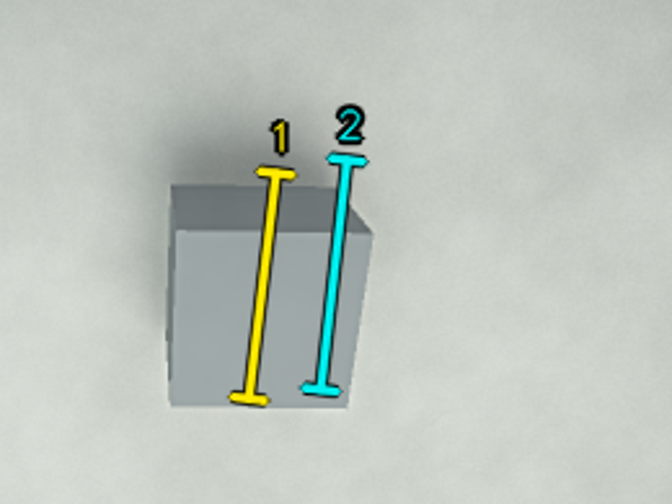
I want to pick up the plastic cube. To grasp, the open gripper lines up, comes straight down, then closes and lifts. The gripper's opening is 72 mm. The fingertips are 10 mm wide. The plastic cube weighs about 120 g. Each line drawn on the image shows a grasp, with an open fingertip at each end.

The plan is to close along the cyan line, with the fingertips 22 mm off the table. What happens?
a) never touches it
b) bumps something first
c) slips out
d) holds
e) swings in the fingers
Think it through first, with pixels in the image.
Open fingertips: [320, 389] and [347, 160]
Way in: clear.
The fingers overlap it by 29 mm from their tips.
Width at the pads: 50 mm
Once gripped, the pads press on it head-on.
Weight: about 120 g
Center of mass: [255, 292], 24 mm horizontally from the middle of where it's gripped
The pads can hold that.
Answer: d
